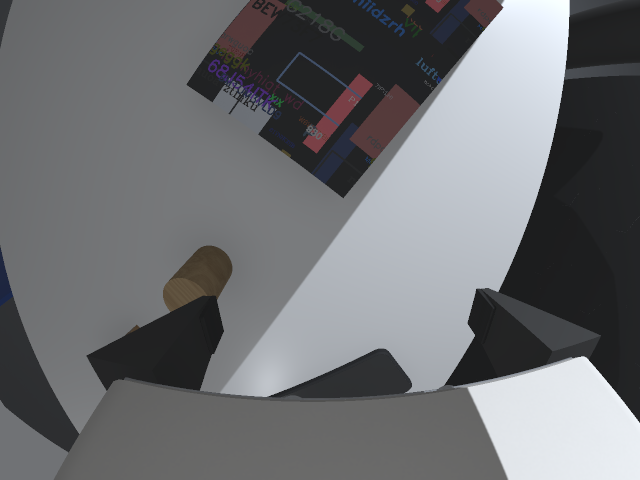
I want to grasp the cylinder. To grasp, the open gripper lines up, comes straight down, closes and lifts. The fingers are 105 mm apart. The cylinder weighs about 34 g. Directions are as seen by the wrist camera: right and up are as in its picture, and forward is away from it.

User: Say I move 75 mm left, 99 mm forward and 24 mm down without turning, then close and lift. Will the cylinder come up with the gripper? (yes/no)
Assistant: no

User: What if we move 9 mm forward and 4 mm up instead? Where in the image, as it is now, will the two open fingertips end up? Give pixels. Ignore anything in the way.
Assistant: (226, 300) and (462, 294)

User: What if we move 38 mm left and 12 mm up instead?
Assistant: (141, 280) and (387, 281)

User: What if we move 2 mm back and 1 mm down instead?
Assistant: (219, 317) and (473, 309)

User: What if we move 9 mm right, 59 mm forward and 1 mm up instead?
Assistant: (266, 289) and (437, 284)
